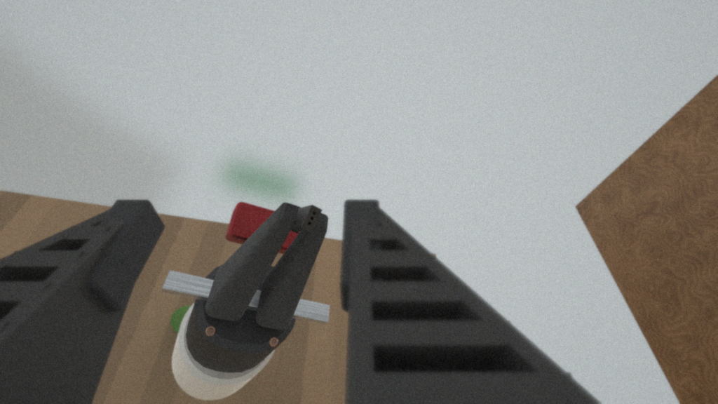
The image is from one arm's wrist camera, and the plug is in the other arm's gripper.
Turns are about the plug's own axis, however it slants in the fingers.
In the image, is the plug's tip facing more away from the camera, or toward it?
toward

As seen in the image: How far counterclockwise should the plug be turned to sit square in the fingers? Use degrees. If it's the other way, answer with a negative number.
9

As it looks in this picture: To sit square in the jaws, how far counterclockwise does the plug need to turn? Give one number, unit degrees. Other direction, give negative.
9

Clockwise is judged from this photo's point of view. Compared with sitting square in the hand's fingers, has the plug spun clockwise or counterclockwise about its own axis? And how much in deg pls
9 degrees clockwise

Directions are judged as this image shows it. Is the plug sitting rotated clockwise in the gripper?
yes
